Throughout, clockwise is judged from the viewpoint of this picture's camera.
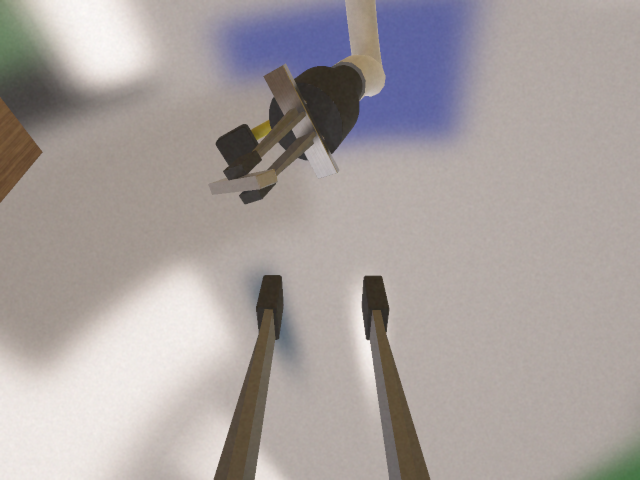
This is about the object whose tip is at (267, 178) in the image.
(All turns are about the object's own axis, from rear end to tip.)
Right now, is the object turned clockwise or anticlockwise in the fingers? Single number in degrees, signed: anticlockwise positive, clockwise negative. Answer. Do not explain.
-15
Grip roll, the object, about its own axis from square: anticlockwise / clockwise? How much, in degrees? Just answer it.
Clockwise, 15°
